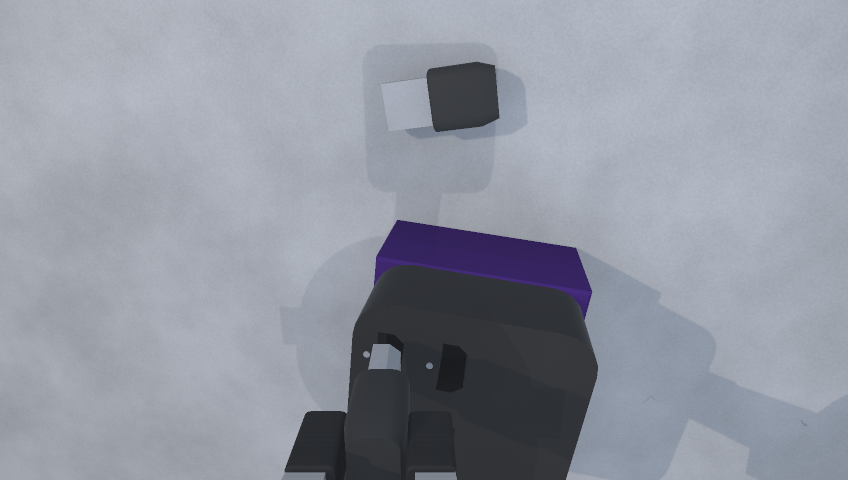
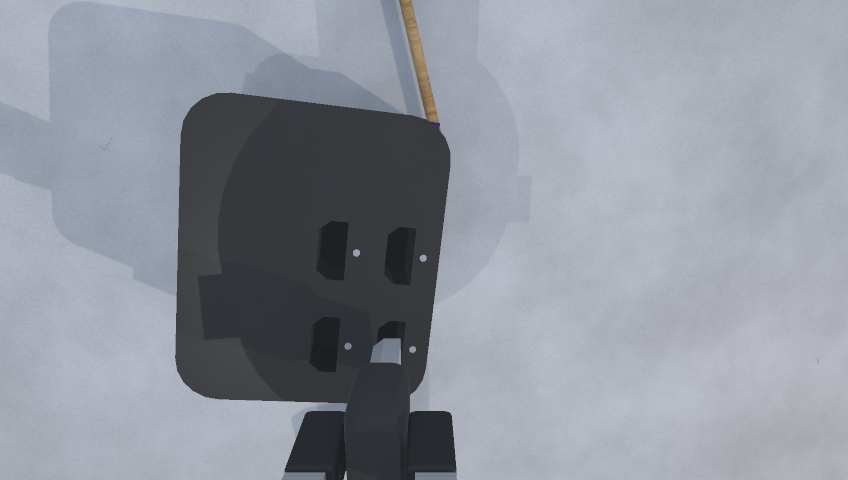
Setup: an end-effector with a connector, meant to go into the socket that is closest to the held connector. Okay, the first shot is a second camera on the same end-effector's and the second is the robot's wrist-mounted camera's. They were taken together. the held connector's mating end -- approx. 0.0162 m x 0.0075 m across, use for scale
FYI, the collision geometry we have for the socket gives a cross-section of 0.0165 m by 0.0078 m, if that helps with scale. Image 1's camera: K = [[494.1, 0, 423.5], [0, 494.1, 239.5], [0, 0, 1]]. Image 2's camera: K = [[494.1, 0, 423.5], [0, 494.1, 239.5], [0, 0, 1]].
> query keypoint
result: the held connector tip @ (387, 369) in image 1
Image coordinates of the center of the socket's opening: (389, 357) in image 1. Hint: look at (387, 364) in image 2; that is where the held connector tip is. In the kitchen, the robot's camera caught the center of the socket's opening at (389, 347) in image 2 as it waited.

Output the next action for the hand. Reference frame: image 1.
Swing the connector's back end 6 degrees left and 8 degrees away from the camera, pivoting on its leading end. Turn it 7 degrees clockwise, as seen from its back end. Move the connector 0.7 mm left and 1.8 mm away from the camera. Then slide it straight in.
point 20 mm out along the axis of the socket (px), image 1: (372, 404)
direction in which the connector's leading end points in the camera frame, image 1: [0.00, -0.29, 0.96]
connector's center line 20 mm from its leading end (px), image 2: (381, 408)
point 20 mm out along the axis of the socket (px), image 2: (395, 380)
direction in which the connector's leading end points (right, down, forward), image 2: [0.00, -0.29, 0.96]
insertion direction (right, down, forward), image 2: [-0.14, -0.19, 0.97]
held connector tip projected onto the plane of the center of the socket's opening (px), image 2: (385, 352)
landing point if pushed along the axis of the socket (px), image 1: (393, 354)
